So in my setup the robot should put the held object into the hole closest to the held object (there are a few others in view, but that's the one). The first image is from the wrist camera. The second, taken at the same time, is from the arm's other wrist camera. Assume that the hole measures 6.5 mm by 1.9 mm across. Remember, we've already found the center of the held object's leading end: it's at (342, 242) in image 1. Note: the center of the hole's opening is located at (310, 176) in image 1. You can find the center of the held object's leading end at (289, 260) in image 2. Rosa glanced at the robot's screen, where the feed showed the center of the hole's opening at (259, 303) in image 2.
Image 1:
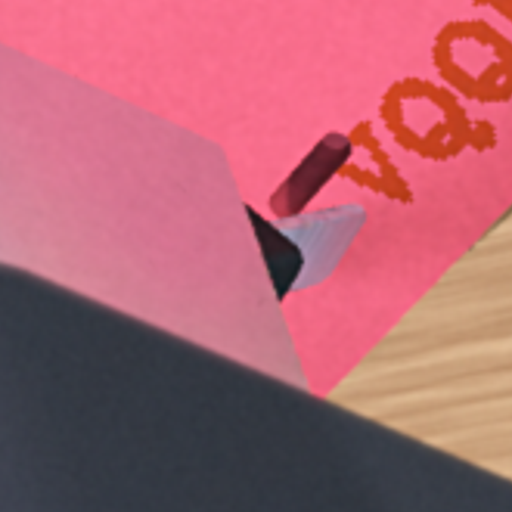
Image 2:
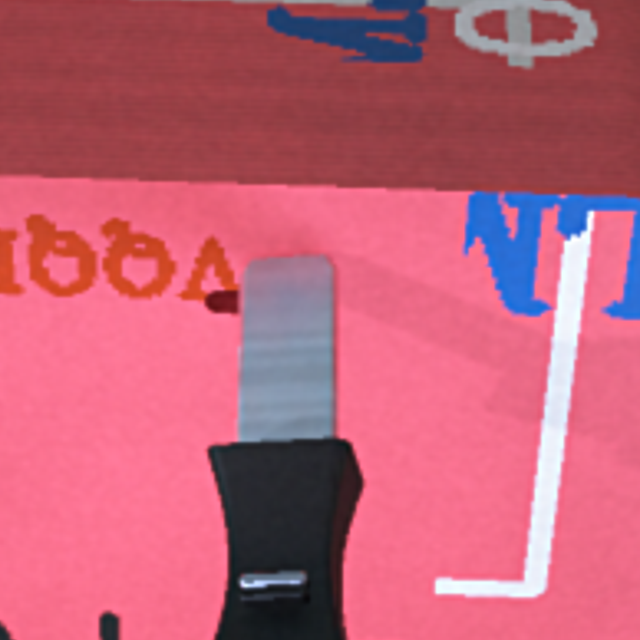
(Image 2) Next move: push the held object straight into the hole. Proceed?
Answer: No. Swing the held object's back end 2 degrees left and 20 degrees closer to the camera, pivoting on its tip. Roll it 9 degrees clockwise, as seen from its back end. Shift the held object 1.6 mm left and 3.9 mm farther from the camera. Then guide it straight in.
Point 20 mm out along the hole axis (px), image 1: (216, 308)
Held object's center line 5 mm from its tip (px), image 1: (297, 253)
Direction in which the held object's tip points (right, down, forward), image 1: [0.68, -0.08, 0.73]
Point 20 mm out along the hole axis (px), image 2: (242, 560)
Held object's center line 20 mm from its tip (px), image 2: (285, 588)
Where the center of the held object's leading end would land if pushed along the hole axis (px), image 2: (289, 256)
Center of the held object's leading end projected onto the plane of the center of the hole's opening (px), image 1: (344, 240)
